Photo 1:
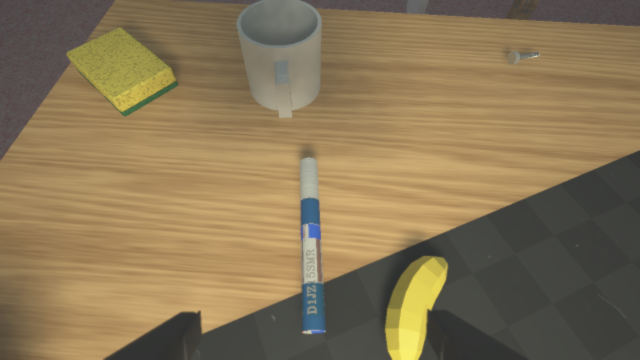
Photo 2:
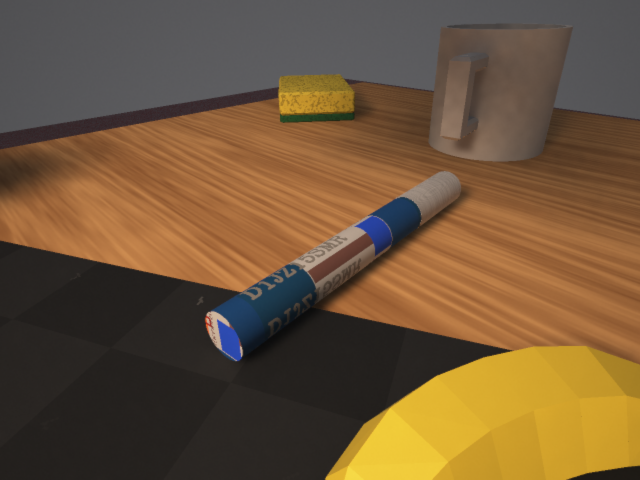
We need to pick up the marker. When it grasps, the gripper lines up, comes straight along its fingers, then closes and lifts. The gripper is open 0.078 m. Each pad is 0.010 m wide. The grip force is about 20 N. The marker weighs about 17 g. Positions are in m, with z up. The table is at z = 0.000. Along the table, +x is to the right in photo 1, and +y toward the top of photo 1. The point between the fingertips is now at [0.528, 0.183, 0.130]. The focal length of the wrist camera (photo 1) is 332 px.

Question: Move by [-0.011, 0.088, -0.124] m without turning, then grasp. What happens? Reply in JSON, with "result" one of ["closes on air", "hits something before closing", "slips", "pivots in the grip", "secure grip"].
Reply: {"result": "secure grip"}

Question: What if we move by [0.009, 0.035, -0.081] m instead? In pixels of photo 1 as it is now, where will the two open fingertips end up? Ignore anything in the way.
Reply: [265, 283] and [392, 282]

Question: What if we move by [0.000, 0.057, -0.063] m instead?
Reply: [250, 238] and [380, 238]
